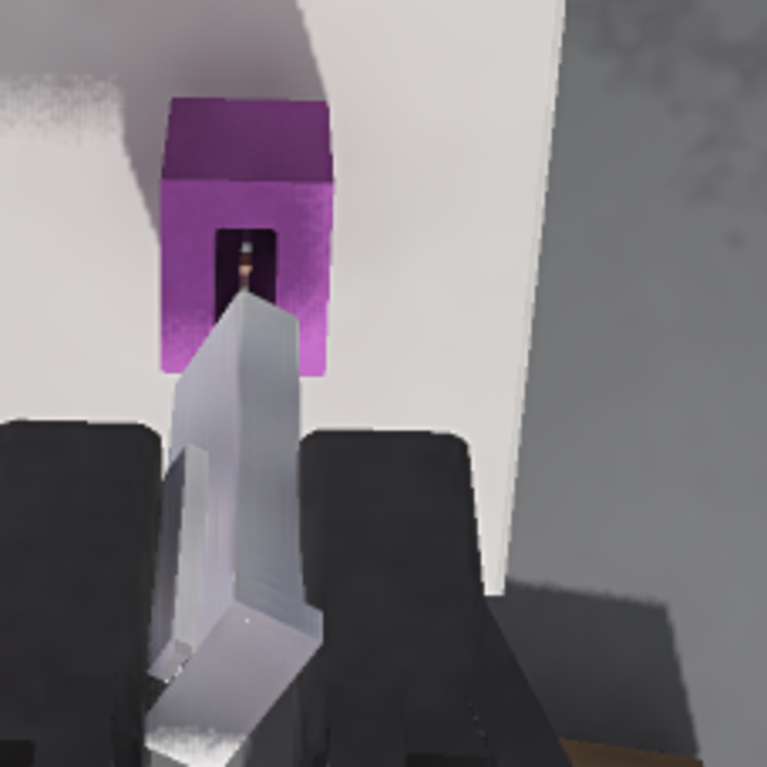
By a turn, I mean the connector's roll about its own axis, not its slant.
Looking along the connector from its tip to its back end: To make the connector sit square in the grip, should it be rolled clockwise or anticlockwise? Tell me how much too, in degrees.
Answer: 29 degrees clockwise

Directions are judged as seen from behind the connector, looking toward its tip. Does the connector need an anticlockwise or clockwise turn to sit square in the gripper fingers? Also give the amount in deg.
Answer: 29 degrees anticlockwise

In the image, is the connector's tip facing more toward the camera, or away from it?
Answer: away
